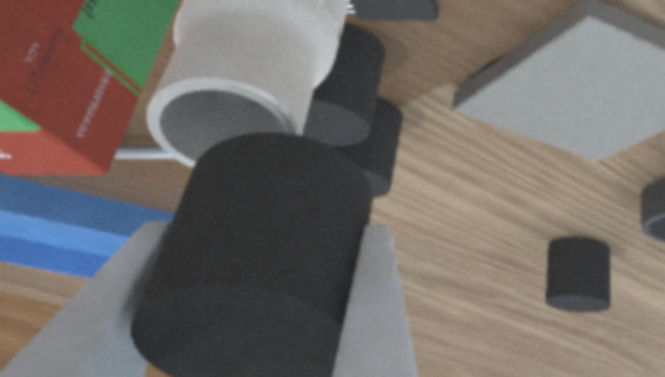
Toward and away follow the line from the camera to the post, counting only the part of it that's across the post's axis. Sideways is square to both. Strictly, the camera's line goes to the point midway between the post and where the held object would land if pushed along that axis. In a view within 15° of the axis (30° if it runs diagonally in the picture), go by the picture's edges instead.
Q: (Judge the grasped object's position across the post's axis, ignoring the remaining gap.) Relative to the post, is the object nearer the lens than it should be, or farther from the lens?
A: Farther
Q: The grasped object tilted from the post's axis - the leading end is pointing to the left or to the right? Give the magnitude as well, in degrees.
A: right, 0.3 deg
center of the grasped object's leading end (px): [283, 191]
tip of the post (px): [223, 131]
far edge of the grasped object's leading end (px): [265, 241]
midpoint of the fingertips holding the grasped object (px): [271, 233]
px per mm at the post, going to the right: 6.6
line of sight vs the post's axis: 52.9 deg
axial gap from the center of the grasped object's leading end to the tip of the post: 4.0 mm
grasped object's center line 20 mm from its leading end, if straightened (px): [251, 312]
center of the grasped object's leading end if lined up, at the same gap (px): [215, 152]
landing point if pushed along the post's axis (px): [288, 171]
